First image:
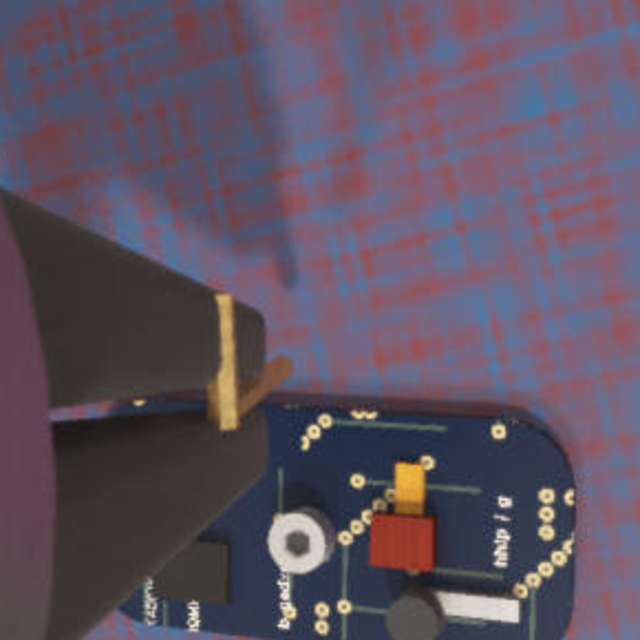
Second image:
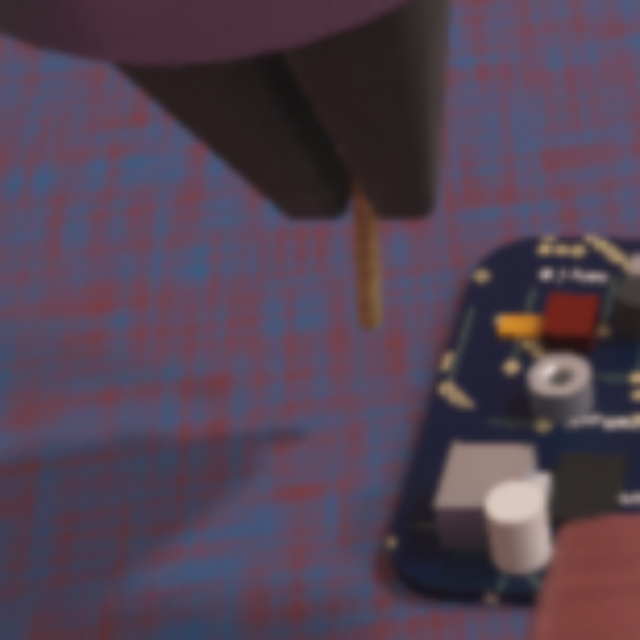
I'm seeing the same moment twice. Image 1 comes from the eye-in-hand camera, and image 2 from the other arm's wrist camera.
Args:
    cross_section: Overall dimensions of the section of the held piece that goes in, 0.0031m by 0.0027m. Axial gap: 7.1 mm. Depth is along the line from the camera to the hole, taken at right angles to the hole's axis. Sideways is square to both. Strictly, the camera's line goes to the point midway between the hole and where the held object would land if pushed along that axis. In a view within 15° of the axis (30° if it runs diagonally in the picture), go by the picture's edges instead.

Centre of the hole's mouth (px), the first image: [296, 543]
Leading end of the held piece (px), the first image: [281, 366]
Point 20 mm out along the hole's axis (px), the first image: [240, 577]
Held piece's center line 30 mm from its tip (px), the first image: [228, 407]
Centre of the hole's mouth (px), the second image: [559, 375]
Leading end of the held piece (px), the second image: [369, 324]
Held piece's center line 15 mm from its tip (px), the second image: [365, 216]
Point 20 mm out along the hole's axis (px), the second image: [543, 245]
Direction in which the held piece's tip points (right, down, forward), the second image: [-0.04, 0.90, 0.43]
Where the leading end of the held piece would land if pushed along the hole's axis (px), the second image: [377, 369]
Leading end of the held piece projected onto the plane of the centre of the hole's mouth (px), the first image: [300, 362]
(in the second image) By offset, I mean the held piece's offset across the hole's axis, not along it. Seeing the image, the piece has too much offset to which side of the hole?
The left
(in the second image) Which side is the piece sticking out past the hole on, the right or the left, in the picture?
left
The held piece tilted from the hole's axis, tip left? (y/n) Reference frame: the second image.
Yes
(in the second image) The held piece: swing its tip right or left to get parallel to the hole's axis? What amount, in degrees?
Right, 6°
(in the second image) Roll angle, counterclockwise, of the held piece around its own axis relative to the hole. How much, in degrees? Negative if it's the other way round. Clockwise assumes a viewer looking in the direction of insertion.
3
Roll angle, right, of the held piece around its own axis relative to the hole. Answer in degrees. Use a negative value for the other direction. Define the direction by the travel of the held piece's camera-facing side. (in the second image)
3
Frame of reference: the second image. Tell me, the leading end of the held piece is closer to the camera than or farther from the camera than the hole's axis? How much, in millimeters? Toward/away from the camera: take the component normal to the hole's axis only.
Farther, 6.8 mm
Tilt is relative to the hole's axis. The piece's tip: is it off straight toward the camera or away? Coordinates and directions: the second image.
Toward, by 7°.
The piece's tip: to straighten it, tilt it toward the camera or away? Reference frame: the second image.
Away, by 7°.
